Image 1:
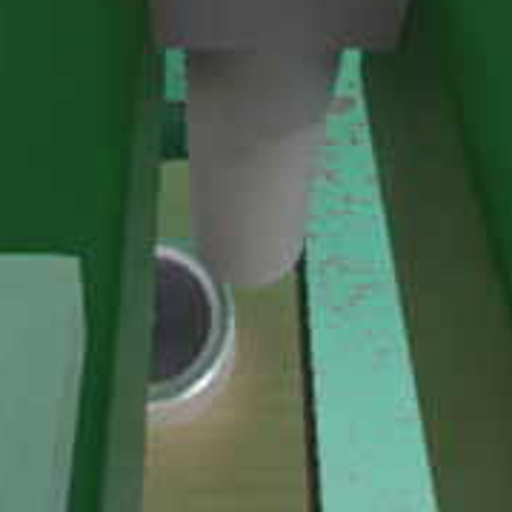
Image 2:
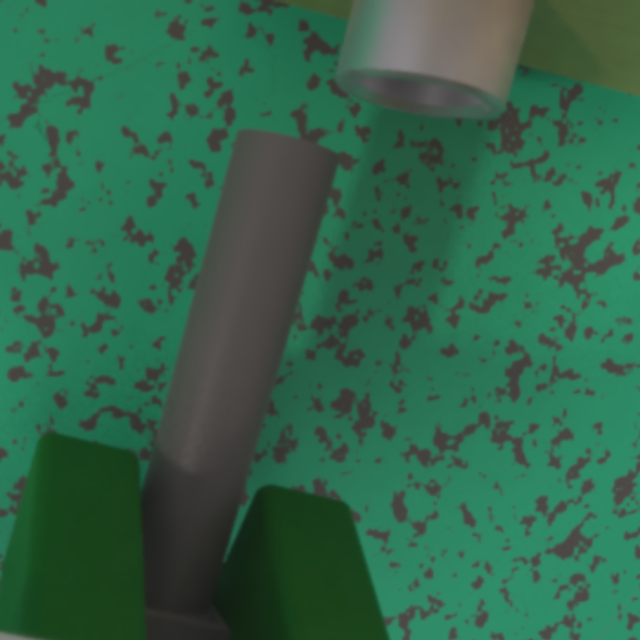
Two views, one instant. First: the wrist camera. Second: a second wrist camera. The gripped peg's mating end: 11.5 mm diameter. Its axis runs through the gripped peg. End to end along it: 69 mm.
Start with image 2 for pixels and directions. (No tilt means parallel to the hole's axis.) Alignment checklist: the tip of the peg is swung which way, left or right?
right
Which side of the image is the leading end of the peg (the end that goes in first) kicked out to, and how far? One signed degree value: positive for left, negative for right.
-2°
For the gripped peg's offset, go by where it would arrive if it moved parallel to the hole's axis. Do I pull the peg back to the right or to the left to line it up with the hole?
right
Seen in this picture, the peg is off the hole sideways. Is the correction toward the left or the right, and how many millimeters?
Toward the right, 12 mm
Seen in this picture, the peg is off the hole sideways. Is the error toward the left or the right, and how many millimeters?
Toward the left, 12 mm
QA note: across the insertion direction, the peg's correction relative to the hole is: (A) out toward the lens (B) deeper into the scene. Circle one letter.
A
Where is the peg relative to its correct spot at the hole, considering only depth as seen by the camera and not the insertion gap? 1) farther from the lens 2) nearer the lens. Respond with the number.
1
